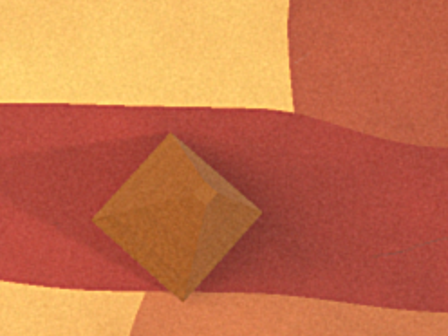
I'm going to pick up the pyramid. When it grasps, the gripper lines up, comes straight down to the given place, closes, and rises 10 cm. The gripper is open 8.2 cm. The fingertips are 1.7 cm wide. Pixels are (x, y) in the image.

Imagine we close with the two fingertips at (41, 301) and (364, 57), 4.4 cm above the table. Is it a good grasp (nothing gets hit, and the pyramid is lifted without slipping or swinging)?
No.
